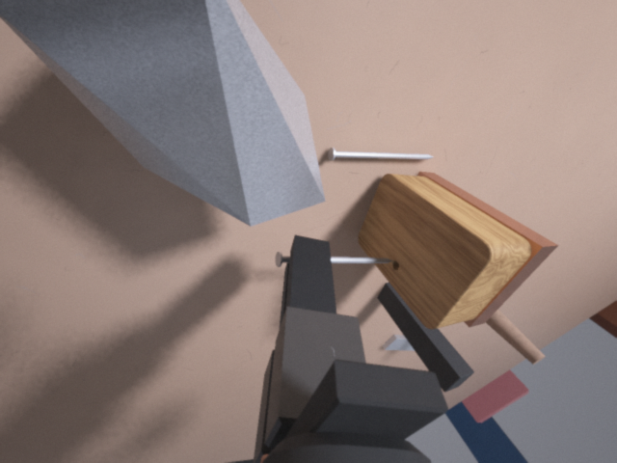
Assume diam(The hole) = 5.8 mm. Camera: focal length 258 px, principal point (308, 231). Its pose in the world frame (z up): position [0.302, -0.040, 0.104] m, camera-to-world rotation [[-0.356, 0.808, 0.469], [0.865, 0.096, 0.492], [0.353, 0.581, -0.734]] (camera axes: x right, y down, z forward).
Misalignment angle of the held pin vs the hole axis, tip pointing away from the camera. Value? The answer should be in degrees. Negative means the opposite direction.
5
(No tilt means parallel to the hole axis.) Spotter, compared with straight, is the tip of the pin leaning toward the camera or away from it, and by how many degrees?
Away from the camera, 5°
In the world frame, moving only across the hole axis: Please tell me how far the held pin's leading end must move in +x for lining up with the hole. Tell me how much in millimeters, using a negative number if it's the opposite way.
2.2
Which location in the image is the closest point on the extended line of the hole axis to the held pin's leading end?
(393, 266)
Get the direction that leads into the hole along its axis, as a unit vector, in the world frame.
[-0.15, 0.99, 0.00]
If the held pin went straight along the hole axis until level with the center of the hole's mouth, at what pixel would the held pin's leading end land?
(394, 260)
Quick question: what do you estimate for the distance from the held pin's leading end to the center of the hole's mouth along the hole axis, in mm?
1.3
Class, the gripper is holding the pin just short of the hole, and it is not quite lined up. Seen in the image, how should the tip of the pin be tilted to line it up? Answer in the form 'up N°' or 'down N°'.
up 4°
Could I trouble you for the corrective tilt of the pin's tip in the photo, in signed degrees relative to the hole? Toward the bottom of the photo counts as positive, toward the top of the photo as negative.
-4°
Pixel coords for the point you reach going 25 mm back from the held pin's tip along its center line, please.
(362, 260)
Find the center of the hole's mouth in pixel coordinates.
(395, 265)
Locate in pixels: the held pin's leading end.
(392, 260)
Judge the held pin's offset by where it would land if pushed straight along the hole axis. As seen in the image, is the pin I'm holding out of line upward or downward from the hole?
upward
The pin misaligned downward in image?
No
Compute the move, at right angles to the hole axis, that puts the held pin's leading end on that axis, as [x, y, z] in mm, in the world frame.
[2.2, 0.3, 2.6]
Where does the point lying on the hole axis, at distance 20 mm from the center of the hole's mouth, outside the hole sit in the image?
(370, 268)
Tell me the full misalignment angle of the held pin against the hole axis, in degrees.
7
